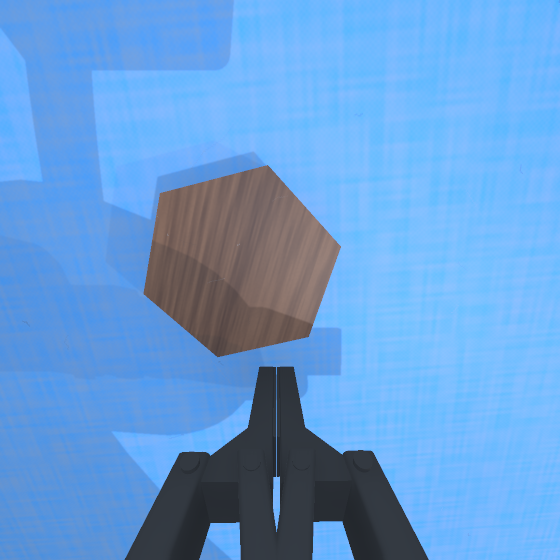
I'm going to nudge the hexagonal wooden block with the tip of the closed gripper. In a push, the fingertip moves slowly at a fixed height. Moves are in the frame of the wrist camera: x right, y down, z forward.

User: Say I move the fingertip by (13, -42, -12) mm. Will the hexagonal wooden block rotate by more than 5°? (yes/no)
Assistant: yes
